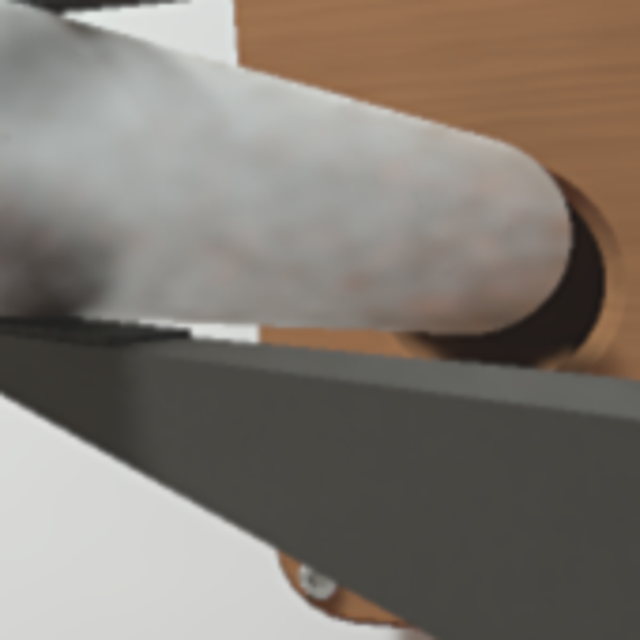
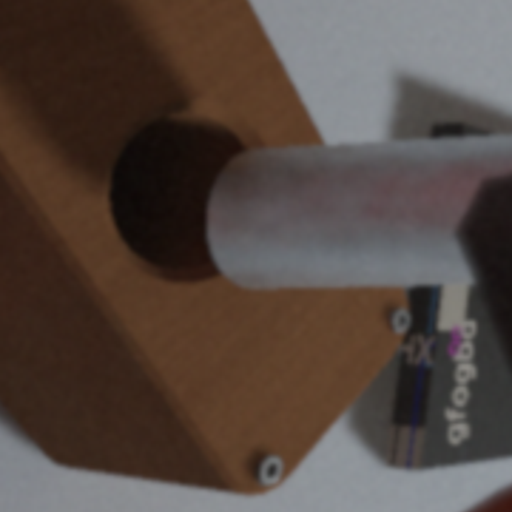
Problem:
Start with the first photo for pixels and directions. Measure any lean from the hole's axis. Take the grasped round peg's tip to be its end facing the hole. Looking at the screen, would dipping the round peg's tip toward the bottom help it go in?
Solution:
No

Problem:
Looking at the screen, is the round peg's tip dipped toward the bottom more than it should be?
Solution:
Yes

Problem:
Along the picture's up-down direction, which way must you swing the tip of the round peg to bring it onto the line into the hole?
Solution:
Upward

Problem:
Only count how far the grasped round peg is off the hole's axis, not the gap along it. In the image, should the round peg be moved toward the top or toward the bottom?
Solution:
Bottom

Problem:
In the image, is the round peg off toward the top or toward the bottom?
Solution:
Top

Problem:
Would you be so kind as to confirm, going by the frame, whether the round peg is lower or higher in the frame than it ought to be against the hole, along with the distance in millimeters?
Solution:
Higher, 5.4 mm

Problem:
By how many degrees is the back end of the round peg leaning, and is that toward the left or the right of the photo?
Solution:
10.6°, toward the left.
